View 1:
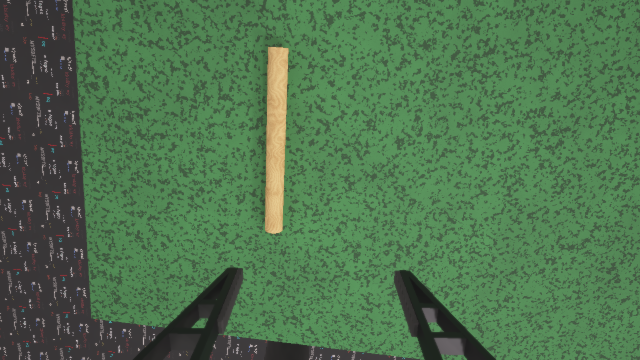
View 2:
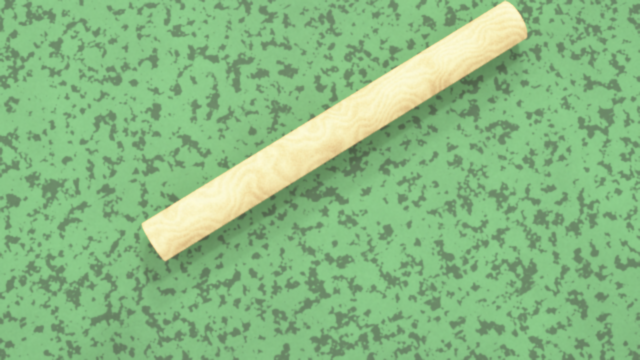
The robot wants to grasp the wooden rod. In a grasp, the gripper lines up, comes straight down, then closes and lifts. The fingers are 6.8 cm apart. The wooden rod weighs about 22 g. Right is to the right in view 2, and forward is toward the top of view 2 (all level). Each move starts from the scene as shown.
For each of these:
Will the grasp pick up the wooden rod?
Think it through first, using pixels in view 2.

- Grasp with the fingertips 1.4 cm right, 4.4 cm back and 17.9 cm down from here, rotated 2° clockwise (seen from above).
Open fingertips: (306, 58) and (400, 202)
Their height above the table: 0.7 cm
Way in: clear.
The fingers overlap it by 0.9 cm from their tips.
Width at the pads: 1.6 cm
Once gripped, the pads press on it head-on.
Weight: about 22 g
Center of mass: (337, 129), 0.5 cm horizontally from the middle of where it's gripped
The pads can hold that.
Answer: Yes.

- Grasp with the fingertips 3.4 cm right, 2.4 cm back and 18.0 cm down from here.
Open fingertips: (352, 13) and (452, 151)
Their height above the table: 0.7 cm
Way in: clear.
The fingers overlap it by 1.0 cm from their tips.
Width at the pads: 1.6 cm
Once gripped, the pads press on it head-on.
Weight: about 22 g
Center of mass: (337, 129), 3.2 cm horizontally from the middle of where it's gripped
The pads can hold that.
Answer: Yes.

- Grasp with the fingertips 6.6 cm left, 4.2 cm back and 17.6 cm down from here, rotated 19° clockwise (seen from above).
Open fingertips: (126, 42) and (168, 207)
Their height above the table: 1.1 cm
Way in: a finger hits the wooden rod at (177, 220).
Answer: No.

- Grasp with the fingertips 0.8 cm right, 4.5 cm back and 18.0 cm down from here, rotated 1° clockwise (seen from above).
Open fingertips: (290, 63) and (386, 204)
Their height above the table: 0.6 cm
Way in: clear.
The fingers overlap it by 1.1 cm from their tips.
Width at the pads: 1.6 cm
Once gripped, the pads press on it head-on.
Weight: about 22 g
Center of mass: (337, 129), 0.0 cm horizontally from the middle of where it's gripped
The pads can hold that.
Answer: Yes.

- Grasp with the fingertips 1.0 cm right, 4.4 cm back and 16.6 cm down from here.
Open fingertips: (290, 51) and (393, 195)
Their height above the table: 2.0 cm
Way in: clear.
Between the pads: nothing. They close 0.4 cm short of it.
Answer: No.

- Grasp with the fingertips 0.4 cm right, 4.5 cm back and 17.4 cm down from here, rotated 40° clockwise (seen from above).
Open fingertips: (318, 217) and (336, 46)
Their height above the table: 1.2 cm
Way in: clear.
The fingers overlap it by 0.5 cm from their tips.
They meet a corner or a slope.
That's too steep for friction to hold.
Answer: No.
